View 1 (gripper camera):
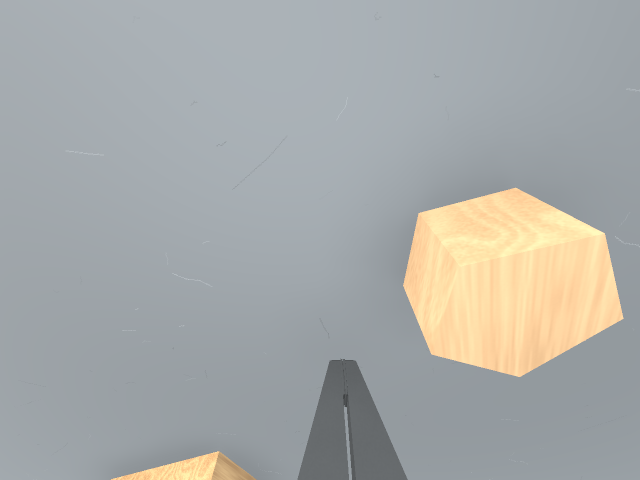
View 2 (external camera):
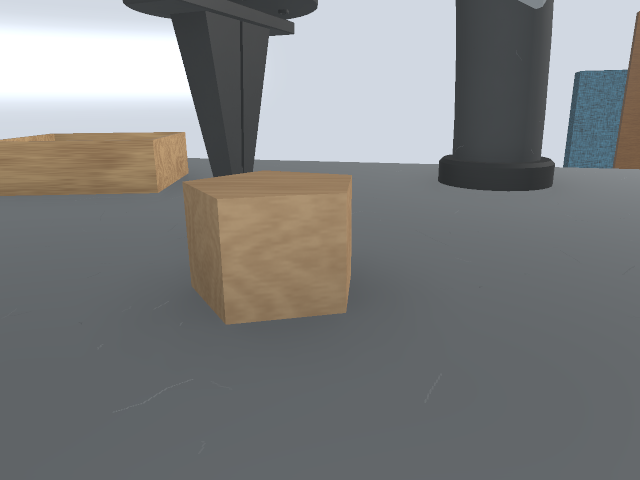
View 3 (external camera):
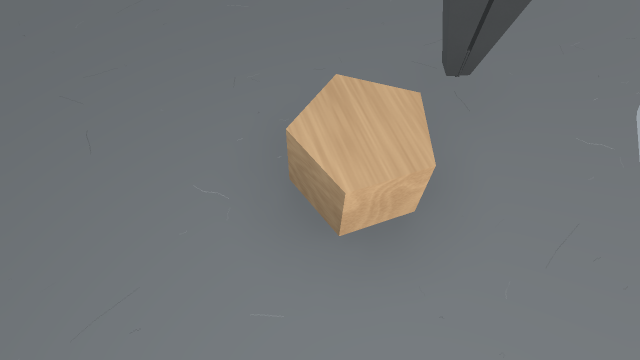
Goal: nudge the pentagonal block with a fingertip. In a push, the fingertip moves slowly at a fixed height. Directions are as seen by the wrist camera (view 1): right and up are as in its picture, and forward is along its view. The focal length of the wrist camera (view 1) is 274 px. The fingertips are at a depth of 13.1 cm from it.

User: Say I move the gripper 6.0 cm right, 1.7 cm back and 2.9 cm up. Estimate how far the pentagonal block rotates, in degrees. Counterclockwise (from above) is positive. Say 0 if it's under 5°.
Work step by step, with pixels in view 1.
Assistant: The push goes from (342, 365) to (489, 312).
In view 1, it goes mostly right.
The center of mass is at (491, 279).
The push's line passes below the center of mass.
Pushing right, below the center of mass, turns it counterclockwise.
Answer: 20
